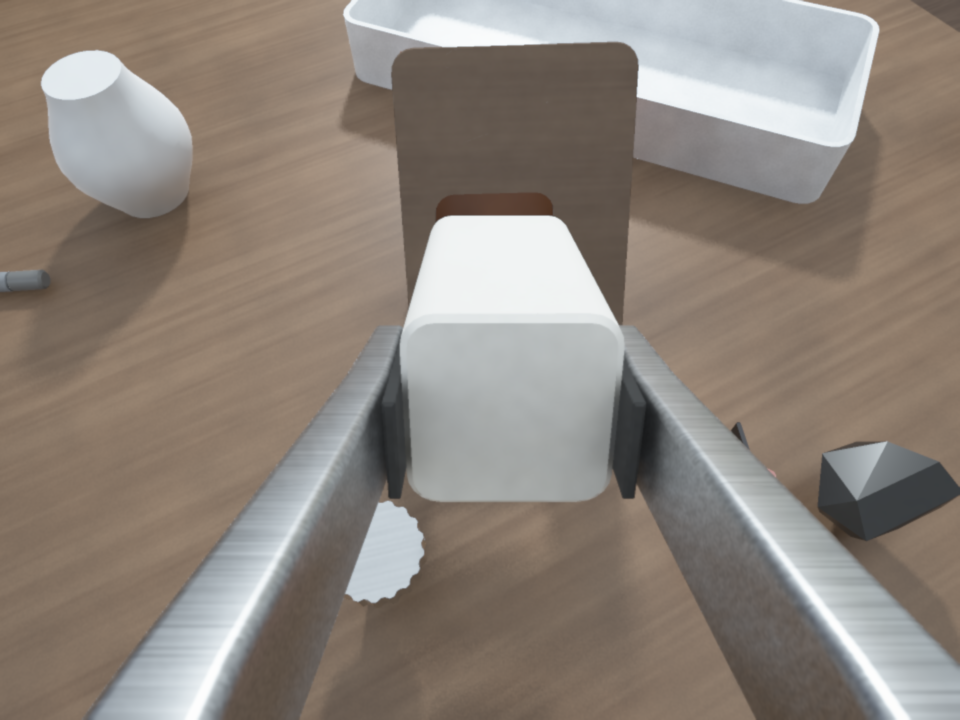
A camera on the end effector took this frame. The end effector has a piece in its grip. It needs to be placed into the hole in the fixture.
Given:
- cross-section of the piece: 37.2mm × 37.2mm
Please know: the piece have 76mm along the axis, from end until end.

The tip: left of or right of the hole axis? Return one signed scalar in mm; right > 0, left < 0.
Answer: 0
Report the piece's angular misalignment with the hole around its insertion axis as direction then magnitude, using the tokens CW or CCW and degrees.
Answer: CW 2
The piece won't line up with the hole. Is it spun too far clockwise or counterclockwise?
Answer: It's spun 2° too far clockwise.
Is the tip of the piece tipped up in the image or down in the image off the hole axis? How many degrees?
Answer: up, 1°
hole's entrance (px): (495, 252)
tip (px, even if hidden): (499, 282)
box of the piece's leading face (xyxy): [434, 219, 565, 339]
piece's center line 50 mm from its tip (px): (505, 355)
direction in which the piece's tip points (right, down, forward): [0.00, -0.42, 0.91]
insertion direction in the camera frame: [0.00, -0.40, 0.92]
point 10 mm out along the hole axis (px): (496, 260)
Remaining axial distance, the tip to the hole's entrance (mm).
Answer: Can't tell exactly from nearly end-on: about 26 to 49 mm. A side view would help.
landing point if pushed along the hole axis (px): (496, 252)
